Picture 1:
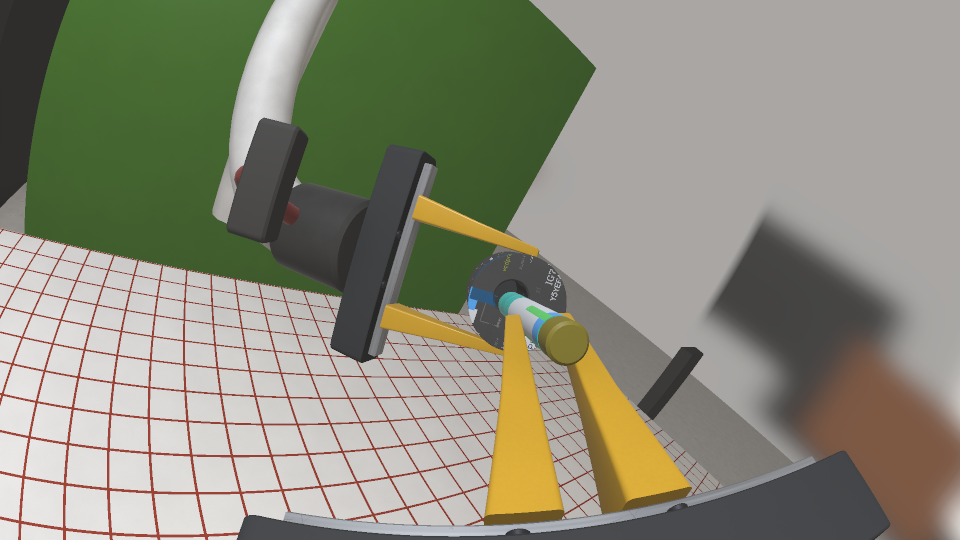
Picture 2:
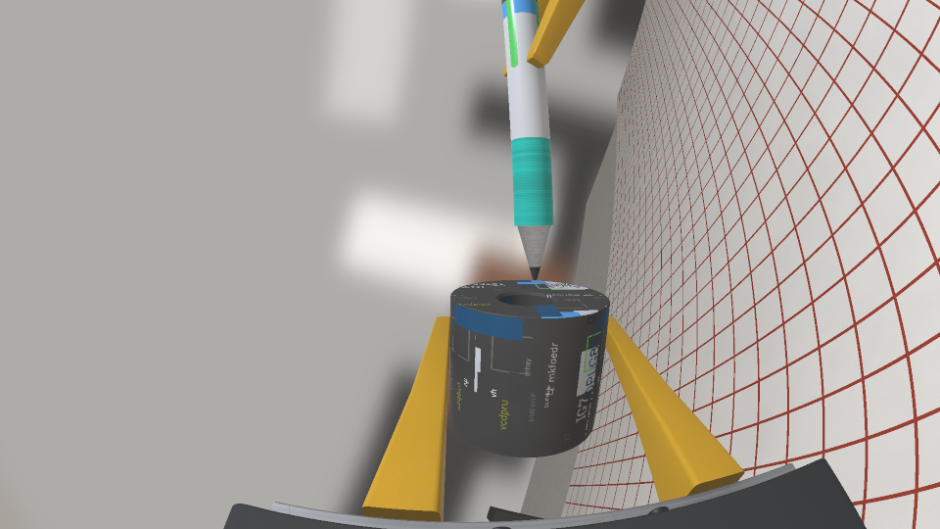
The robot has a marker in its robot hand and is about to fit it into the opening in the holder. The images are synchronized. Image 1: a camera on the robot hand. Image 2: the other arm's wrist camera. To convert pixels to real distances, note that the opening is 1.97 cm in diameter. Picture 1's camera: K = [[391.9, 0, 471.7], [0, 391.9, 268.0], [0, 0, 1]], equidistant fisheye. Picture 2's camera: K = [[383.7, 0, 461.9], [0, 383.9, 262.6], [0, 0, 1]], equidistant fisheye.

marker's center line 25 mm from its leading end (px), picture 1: [513, 306]
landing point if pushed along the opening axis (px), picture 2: [533, 301]
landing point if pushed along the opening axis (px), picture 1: [503, 298]
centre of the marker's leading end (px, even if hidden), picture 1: [505, 300]
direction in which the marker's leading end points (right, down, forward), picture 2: [0.04, 0.99, 0.12]
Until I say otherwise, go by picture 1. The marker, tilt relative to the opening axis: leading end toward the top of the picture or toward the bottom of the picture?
down
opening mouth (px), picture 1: [511, 297]
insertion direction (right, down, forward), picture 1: [-0.04, -0.07, 1.00]
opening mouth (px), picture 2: [526, 298]
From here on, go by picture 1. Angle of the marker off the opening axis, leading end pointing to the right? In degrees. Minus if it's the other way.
-3
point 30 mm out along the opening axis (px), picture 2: [529, 212]
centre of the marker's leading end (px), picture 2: [534, 279]
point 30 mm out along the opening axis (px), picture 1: [519, 306]
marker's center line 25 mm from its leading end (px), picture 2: [533, 205]
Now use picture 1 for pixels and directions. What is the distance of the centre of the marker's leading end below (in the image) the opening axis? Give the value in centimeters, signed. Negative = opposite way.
0.05
